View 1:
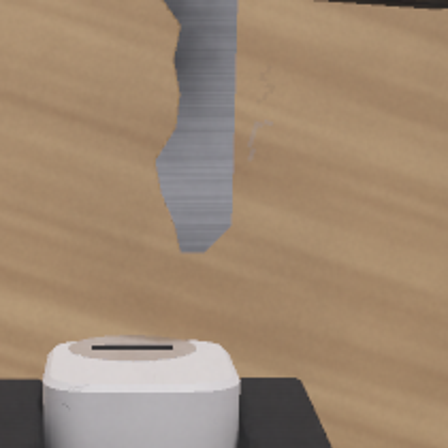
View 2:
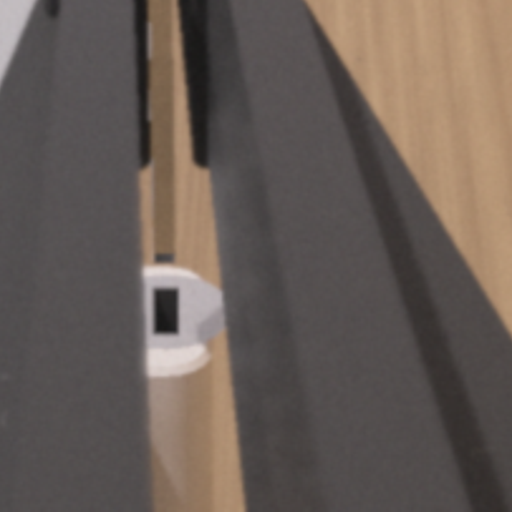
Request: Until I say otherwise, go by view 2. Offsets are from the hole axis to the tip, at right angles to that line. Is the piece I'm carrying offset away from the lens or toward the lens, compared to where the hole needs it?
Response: It's offset toward the lens.

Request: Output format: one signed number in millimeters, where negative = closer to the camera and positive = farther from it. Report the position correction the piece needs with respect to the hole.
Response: 6.5

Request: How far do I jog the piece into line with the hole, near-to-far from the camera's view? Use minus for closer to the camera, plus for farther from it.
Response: +6.5 mm
